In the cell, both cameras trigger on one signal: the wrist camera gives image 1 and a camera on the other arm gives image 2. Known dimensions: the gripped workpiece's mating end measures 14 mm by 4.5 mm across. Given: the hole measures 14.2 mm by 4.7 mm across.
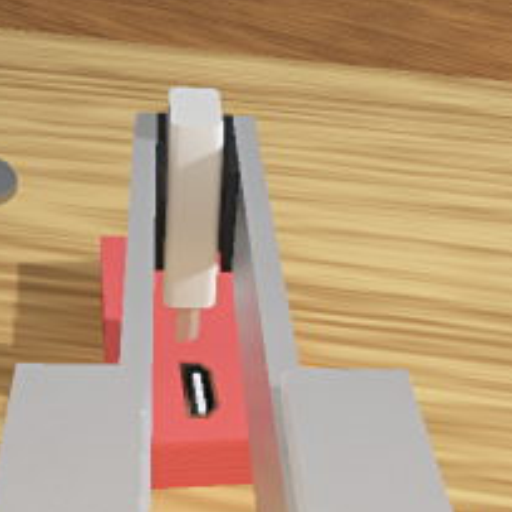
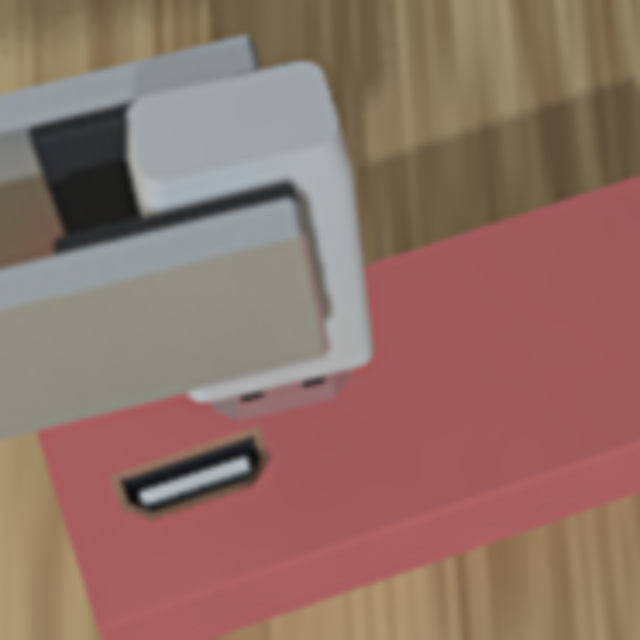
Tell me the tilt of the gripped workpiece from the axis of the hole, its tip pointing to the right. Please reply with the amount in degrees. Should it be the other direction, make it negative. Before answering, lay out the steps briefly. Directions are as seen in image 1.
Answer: Tip at (186, 321)
30 mm back along its center line: (192, 185)
If it were straight, that would be at (193, 187)
The difference has a component of 1.5 px to the left
At about 5.53 px/mm, that's 1.5 / 5.53 = 0.3 mm
Its rear end leans asin(0.3 / 30) = 1° that way, so its tip points to the right
=> 1
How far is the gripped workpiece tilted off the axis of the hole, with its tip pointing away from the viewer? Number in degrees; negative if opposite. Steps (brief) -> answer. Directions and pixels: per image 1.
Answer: If it were straight, the gripped workpiece would be seen about 53° from end-on
It's seen about 55° from end-on
Its rear end leans 55 - 53 = 2° away from the viewer, so its tip points toward the viewer
=> -2
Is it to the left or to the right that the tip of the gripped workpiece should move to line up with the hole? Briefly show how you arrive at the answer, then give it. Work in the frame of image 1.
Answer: Tip at (186, 321), hole at (199, 388)
Gap along the axis ≈ 7.7 mm
Pushed straight in, it lands at (184, 352)
Its miss has a component of 17.1 px to the left
Scale that way ≈ 5.11 px/mm
Offset = 17.1 / 5.11 = 3.3 mm
=> Right
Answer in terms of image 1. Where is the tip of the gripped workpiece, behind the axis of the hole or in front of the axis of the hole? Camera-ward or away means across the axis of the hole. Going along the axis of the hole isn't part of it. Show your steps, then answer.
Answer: Image 1: tip at (186, 321), hole at (199, 388)
Image 2: tip at (282, 391), hole at (193, 477)
Let g be the gap along the axis, d the offset away from image 1's camera, and s the offset to the right in image 1
s ≈ -3.3 mm
In image 1 it looks 12.8 mm out along the axis: 0.75 g + 0.66 d + 0.01 s = 12.8
In image 2 it looks 11.0 mm across the axis (right is positive): 0.99 d - 0.14 s = 11.0
Solving: g = 7.7 mm, d = 10.6 mm
=> Behind
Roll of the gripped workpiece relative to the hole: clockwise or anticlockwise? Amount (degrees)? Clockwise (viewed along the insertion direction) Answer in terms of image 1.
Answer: Clockwise, 5°
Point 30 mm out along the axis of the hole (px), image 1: (208, 257)
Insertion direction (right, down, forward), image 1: [-0.05, 0.86, 0.51]
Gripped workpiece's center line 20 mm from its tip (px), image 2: (262, 283)
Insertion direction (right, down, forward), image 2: [0.05, 0.43, 0.90]
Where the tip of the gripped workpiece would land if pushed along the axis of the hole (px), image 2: (291, 428)
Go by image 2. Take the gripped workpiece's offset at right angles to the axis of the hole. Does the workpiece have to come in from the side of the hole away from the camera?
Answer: Yes
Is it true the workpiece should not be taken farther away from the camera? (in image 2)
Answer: Yes
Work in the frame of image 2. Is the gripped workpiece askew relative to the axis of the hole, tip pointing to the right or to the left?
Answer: Left
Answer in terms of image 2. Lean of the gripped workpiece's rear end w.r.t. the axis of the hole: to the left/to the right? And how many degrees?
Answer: Right, 2°
